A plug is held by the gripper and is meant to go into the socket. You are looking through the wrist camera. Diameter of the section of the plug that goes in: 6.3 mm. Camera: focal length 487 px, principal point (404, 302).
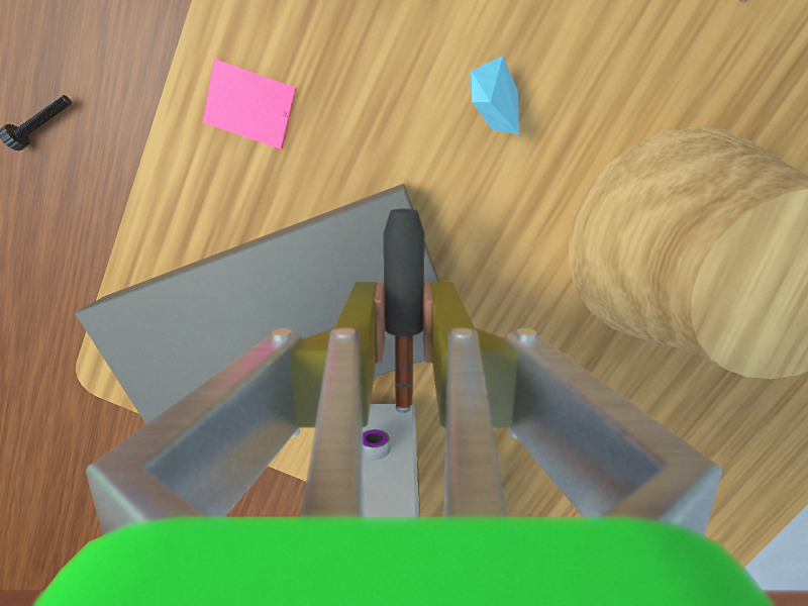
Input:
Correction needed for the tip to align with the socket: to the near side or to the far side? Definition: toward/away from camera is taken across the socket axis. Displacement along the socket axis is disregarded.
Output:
far side

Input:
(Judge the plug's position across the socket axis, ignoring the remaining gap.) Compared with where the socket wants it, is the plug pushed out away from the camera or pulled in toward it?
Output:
Pulled in

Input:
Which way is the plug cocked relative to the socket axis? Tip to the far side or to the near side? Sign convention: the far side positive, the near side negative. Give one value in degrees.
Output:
0
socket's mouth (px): (374, 438)
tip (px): (404, 404)
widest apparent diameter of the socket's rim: 18 px
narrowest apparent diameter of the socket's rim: 11 px
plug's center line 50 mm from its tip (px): (404, 272)
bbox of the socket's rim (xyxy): [365, 433, 382, 443]
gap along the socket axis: 19.7 mm
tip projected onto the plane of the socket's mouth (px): (404, 450)
